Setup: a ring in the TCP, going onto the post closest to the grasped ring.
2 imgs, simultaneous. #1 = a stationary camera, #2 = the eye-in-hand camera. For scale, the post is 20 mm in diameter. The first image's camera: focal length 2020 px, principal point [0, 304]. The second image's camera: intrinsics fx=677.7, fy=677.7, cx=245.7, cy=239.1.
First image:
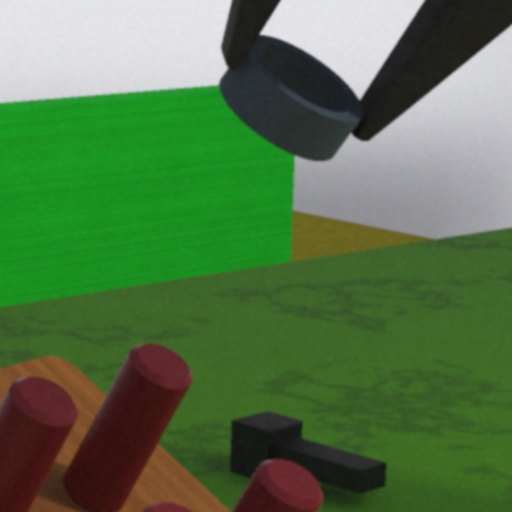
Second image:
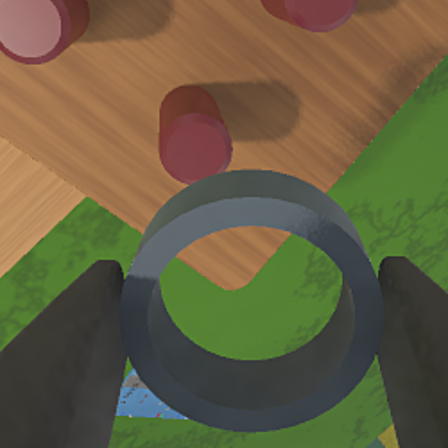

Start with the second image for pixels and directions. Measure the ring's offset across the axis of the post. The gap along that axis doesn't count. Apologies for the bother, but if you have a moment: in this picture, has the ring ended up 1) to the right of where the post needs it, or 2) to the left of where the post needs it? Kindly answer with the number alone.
1
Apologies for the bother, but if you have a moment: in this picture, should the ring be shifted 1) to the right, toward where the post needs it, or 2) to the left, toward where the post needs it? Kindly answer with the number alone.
2
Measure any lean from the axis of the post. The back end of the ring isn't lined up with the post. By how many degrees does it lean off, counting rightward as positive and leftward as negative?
-7°
